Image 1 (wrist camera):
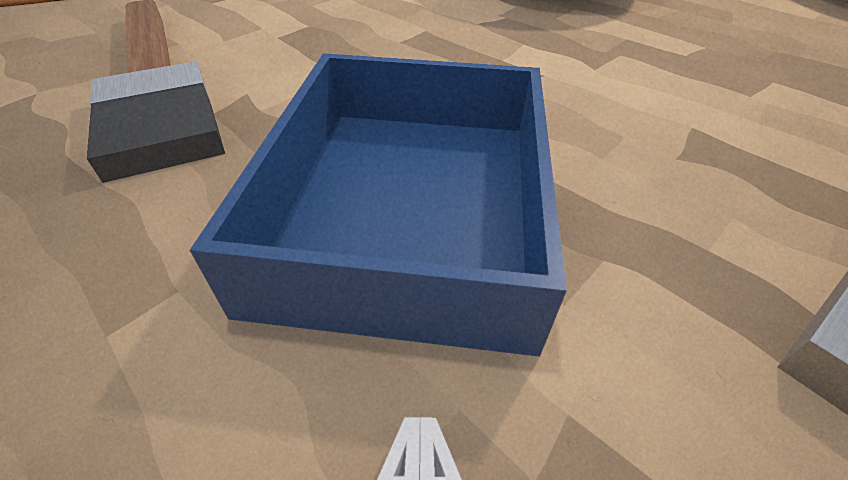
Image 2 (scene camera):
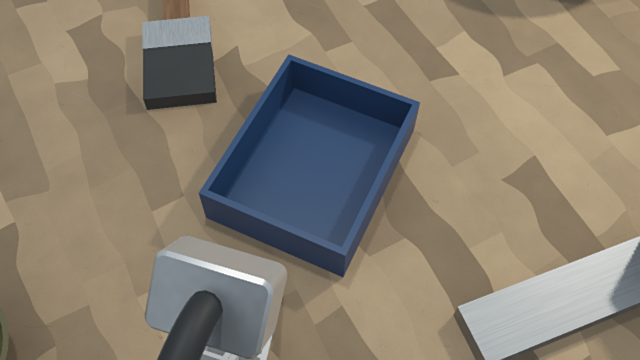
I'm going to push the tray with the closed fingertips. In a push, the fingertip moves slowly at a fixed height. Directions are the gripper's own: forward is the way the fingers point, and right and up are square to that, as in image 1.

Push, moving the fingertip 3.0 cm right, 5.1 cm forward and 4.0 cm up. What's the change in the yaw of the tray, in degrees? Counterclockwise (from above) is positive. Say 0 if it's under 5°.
24

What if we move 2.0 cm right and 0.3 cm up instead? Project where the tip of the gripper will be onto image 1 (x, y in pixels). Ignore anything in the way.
(503, 417)

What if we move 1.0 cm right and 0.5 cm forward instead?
(457, 415)

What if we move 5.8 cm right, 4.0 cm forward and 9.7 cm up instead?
(614, 60)
